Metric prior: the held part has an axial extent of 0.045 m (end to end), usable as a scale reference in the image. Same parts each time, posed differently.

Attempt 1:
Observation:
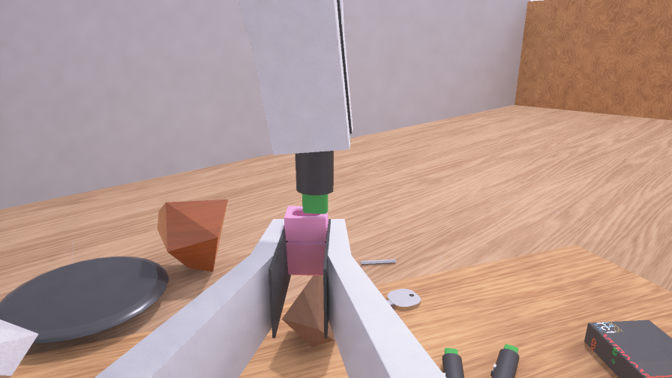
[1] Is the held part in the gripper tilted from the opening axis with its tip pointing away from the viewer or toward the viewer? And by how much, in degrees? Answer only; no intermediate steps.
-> toward, 1°

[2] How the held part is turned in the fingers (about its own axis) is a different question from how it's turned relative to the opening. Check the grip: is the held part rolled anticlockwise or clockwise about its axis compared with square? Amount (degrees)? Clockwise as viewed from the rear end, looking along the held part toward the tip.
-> 0°

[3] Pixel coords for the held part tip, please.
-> (315, 211)

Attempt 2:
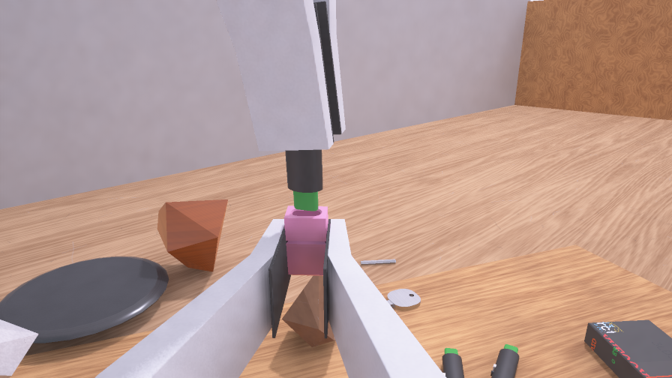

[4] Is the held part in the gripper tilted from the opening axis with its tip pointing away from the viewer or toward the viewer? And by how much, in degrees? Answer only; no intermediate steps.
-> 0°

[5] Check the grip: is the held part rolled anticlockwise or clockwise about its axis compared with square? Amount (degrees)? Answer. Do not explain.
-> 0°

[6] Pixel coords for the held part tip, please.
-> (306, 208)

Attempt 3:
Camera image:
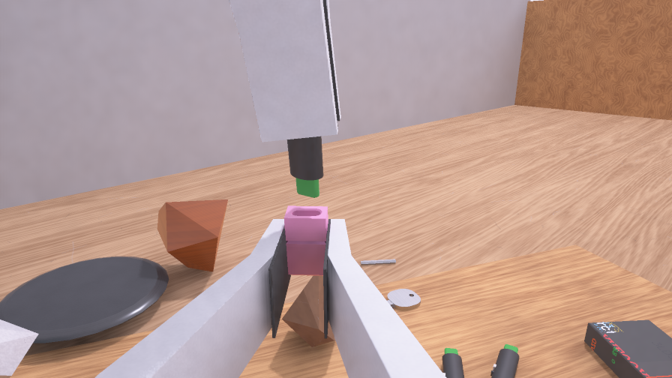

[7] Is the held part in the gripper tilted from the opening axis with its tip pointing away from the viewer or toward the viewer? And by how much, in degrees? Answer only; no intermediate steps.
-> away, 5°

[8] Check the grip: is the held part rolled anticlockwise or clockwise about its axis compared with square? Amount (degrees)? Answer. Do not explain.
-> clockwise, 24°

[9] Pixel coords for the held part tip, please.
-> (308, 193)

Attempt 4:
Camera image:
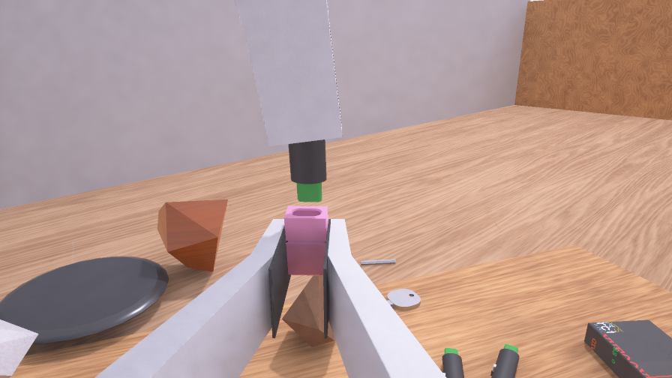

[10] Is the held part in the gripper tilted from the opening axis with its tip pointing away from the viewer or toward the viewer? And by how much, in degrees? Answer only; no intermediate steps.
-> 0°

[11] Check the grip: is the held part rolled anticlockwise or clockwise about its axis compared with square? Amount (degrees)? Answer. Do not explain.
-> clockwise, 6°

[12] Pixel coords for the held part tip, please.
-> (309, 200)

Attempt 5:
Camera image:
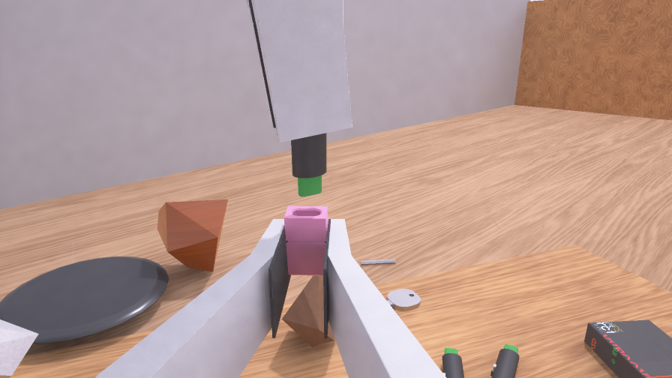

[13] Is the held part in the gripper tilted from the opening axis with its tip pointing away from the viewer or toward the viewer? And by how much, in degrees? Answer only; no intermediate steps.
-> away, 1°

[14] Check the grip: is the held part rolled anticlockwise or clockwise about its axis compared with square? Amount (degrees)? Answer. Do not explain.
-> anticlockwise, 11°

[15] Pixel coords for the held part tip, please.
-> (310, 193)

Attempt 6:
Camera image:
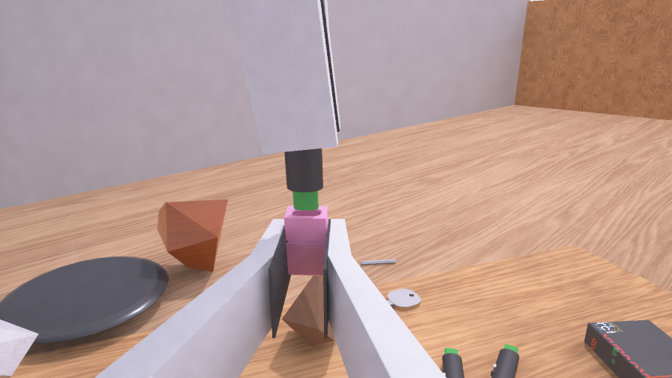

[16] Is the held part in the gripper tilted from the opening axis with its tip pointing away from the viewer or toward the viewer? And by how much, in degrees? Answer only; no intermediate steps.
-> 0°

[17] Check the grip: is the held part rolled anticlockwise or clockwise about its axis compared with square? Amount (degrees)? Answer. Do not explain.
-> 0°

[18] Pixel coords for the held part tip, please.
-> (306, 208)

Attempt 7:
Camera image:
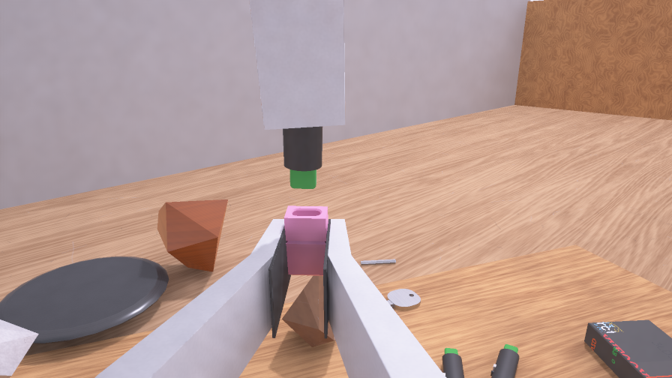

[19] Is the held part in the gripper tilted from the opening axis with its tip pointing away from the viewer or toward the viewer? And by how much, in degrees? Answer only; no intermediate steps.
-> away, 5°

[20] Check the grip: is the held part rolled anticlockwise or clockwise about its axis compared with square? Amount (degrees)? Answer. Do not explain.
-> clockwise, 7°

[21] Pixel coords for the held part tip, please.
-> (303, 186)

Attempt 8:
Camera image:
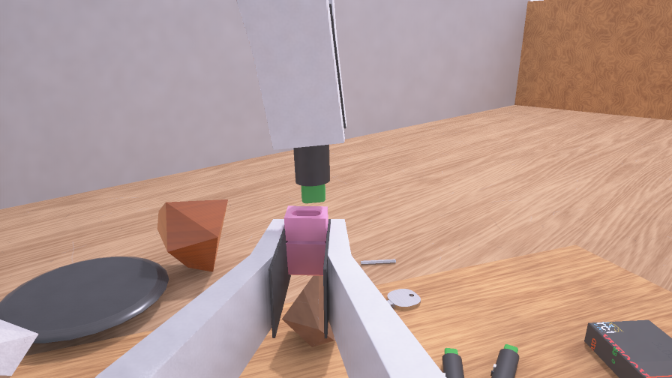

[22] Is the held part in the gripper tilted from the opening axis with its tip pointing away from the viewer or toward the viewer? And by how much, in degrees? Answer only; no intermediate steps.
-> away, 1°

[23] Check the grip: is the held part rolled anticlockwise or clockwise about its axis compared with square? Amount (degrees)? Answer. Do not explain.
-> anticlockwise, 12°

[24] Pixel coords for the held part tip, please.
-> (313, 200)
